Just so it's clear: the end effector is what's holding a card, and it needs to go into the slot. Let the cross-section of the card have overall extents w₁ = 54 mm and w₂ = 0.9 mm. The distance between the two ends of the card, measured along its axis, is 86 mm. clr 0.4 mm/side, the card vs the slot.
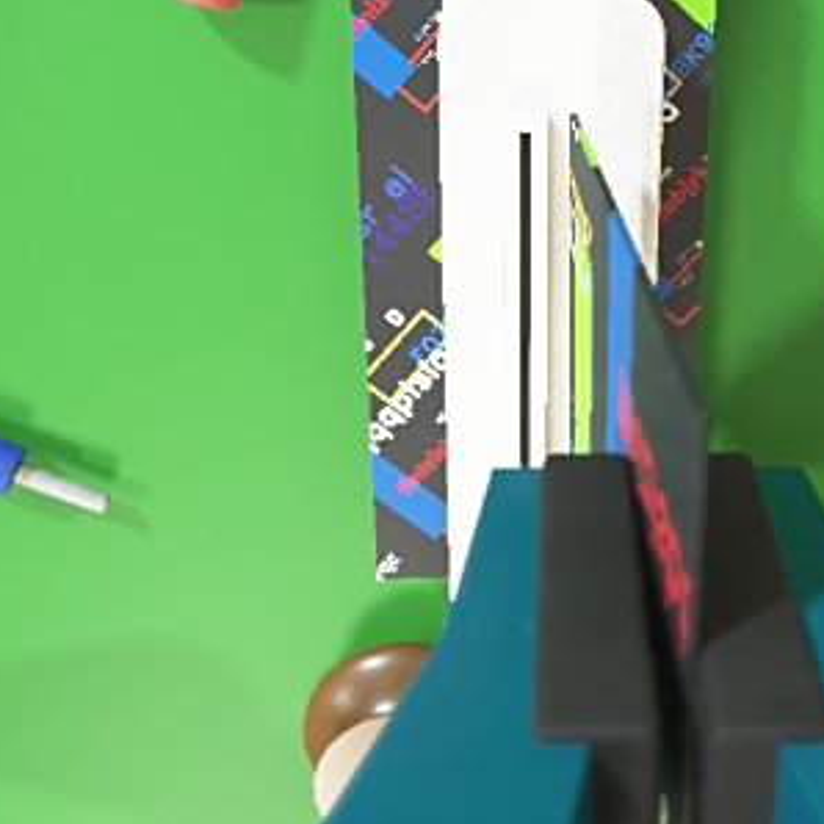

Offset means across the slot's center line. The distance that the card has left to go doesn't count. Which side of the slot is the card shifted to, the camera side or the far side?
The camera side, 2.6 mm.
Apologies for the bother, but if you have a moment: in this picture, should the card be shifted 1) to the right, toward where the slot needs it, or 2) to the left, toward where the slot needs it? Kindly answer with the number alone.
2
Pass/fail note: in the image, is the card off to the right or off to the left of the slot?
Off to the right
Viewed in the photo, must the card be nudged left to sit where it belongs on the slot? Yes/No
Yes
